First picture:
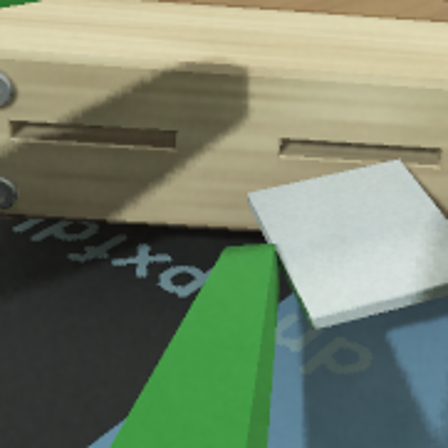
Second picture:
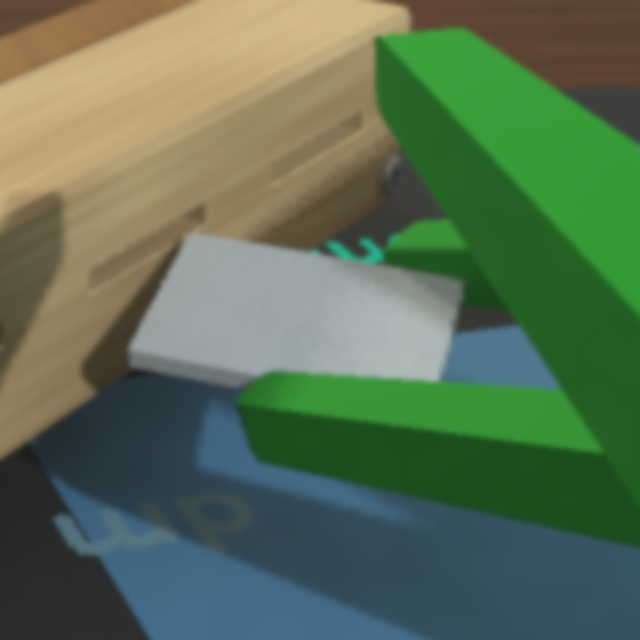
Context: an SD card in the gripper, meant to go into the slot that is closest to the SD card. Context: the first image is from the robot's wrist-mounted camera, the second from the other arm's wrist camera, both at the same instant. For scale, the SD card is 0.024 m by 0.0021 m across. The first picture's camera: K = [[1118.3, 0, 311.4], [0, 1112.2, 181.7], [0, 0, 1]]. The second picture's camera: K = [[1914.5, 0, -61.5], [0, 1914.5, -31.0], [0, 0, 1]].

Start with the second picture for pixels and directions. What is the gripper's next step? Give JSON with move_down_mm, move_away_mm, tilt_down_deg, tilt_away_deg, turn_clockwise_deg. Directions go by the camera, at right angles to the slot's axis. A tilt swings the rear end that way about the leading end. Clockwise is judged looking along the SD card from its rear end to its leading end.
{"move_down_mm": -5.1, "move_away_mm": 3.5, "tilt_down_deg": 8, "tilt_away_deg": -14, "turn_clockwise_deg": 9}

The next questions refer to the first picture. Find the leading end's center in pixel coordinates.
[324, 181]

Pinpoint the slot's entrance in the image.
[360, 153]

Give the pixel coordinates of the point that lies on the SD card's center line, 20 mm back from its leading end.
[369, 251]

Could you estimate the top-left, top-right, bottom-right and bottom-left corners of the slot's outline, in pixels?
[280, 139], [441, 150], [439, 166], [279, 156]

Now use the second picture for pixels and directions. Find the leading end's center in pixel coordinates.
[159, 295]

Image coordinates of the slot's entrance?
[151, 246]

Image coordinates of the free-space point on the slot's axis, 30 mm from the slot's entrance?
[388, 322]

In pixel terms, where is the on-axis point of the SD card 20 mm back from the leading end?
[336, 329]

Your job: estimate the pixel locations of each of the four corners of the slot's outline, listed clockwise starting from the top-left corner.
[90, 270], [208, 202], [207, 224], [90, 294]

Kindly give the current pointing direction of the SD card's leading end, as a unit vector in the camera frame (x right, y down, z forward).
[-0.92, -0.12, 0.37]

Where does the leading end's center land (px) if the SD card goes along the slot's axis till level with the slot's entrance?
[124, 283]

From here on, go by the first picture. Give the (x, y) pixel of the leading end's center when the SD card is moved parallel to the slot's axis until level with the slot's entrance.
[323, 166]
